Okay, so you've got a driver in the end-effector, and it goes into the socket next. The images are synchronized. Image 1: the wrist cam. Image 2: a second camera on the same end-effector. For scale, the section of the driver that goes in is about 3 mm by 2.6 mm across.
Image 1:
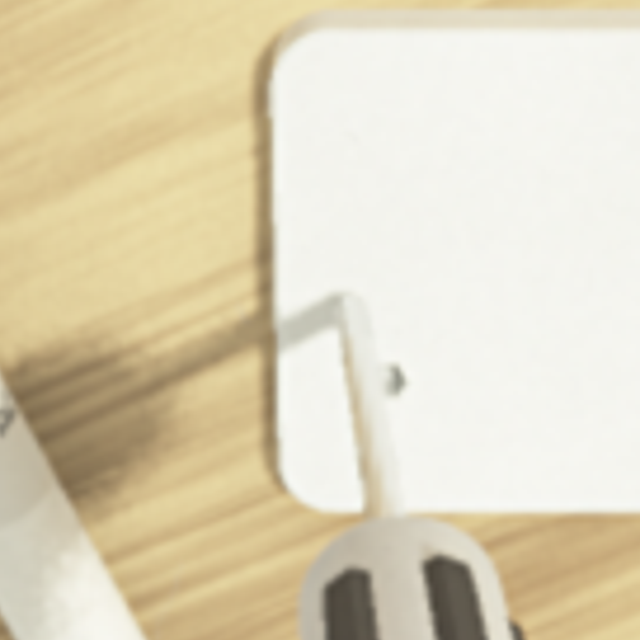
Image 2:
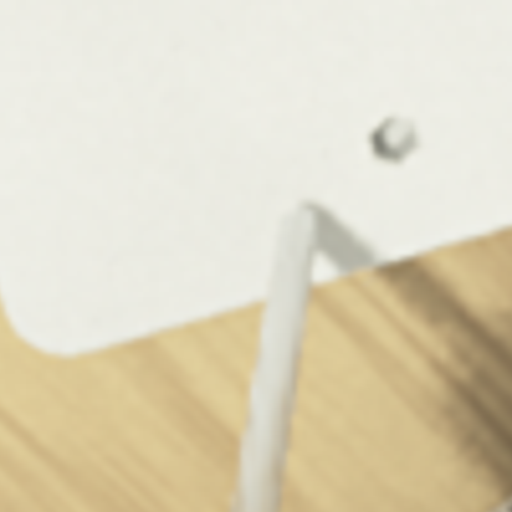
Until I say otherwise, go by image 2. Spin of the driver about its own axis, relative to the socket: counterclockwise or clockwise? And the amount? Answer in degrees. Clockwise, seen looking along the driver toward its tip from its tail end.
Hard to tell from this view: probably between 5 deg clockwise and 28 deg counterclockwise. I'd look again from closer, or from another side.
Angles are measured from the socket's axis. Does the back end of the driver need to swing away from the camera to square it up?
Yes
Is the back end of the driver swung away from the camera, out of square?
No
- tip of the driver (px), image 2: (299, 222)
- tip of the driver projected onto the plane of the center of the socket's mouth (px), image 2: (297, 210)
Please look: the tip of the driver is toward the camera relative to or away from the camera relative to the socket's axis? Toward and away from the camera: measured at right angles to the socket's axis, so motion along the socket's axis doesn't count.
away
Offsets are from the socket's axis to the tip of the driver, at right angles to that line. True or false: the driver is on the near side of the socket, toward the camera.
False
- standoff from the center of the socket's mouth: 2 mm
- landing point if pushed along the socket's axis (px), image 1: (351, 298)
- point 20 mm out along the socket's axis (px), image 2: (427, 258)
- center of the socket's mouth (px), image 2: (395, 142)
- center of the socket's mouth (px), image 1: (385, 383)
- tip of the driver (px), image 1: (351, 309)
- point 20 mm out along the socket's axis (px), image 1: (388, 503)
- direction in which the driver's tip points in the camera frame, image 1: [-0.06, -0.50, 0.87]
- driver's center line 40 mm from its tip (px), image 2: (260, 477)
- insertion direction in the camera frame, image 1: [0.00, -0.61, 0.79]
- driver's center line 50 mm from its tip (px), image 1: (392, 559)
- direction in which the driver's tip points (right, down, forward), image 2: [0.15, -0.60, 0.79]
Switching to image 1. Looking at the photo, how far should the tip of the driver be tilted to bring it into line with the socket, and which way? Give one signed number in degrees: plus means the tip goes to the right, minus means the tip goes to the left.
3°
